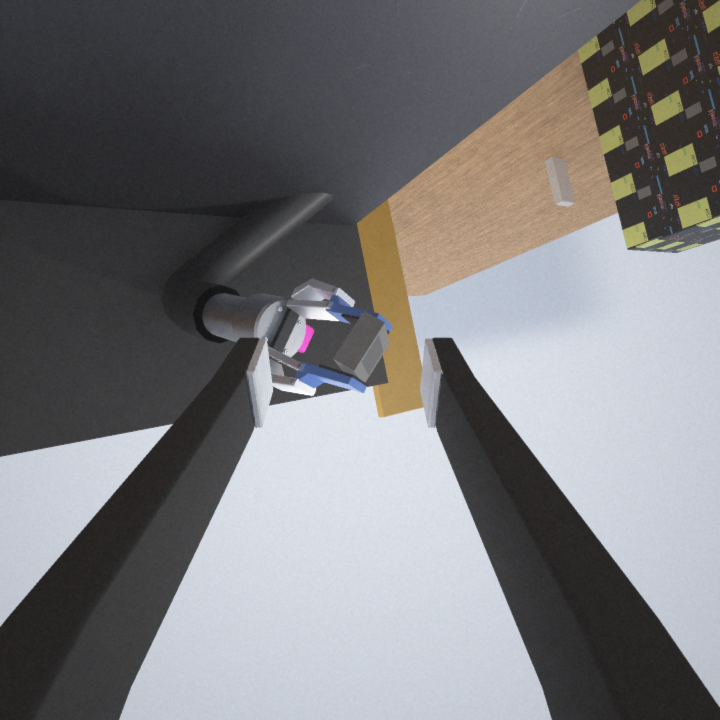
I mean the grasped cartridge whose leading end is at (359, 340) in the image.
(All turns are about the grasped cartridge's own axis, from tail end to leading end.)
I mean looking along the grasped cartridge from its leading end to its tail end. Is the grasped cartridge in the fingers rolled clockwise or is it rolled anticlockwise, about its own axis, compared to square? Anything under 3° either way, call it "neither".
Clockwise
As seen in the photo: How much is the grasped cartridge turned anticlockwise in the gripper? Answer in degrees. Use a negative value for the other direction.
-9
